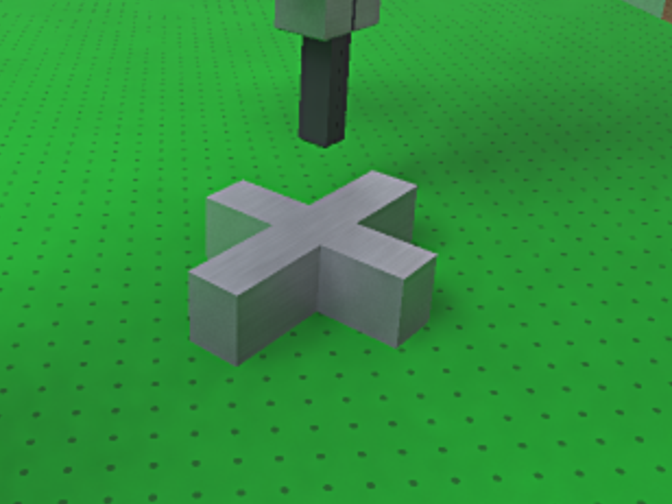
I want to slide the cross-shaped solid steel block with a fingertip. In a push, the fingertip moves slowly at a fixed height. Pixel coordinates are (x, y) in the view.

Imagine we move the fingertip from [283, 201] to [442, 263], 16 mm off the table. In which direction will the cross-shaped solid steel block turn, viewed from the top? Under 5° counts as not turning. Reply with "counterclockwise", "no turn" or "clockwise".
clockwise
